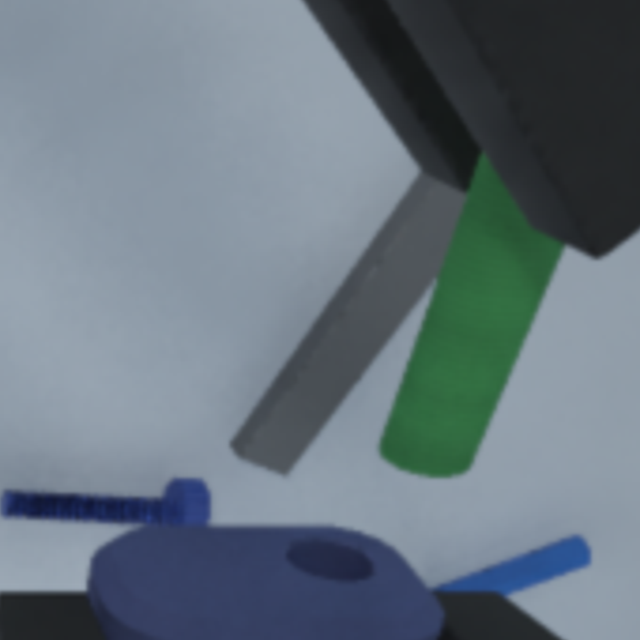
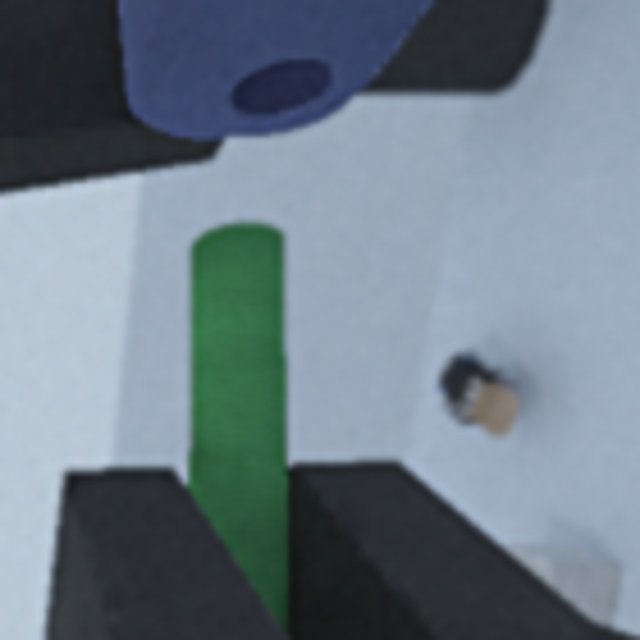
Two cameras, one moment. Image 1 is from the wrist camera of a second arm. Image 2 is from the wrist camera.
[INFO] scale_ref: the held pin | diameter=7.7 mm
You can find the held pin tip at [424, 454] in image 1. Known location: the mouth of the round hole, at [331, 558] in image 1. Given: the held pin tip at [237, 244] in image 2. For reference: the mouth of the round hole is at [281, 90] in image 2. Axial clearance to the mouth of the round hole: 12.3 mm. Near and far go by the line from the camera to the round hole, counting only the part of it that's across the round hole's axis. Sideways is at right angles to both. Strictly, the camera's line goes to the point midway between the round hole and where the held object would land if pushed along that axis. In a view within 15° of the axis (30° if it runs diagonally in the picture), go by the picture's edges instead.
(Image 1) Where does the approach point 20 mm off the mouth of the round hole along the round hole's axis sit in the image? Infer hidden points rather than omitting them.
[394, 352]
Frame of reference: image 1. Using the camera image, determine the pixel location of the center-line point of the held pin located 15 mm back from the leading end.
[491, 283]
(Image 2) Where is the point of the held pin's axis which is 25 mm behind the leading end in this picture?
[237, 522]
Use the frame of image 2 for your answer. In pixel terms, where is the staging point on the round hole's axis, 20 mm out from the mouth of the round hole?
[306, 309]
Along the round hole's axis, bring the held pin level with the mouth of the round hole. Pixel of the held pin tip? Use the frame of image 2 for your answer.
[224, 116]
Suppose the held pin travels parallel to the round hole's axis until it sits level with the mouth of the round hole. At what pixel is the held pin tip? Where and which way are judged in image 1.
[382, 577]
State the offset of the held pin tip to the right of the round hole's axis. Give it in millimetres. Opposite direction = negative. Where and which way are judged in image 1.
+5
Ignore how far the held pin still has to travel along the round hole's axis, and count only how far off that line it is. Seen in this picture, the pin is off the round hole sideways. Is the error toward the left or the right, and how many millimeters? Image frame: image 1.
Toward the right, 5 mm
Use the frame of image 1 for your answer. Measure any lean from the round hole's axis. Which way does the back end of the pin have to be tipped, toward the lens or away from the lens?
Away from the lens
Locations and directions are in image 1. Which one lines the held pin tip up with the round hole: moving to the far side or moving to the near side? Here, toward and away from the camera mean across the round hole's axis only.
Far side
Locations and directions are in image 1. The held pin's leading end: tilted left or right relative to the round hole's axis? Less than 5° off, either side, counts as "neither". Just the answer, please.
neither
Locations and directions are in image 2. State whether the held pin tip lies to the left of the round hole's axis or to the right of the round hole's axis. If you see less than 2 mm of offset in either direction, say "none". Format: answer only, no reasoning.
Left
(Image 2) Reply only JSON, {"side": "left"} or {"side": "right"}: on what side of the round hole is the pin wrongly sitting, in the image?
{"side": "left"}
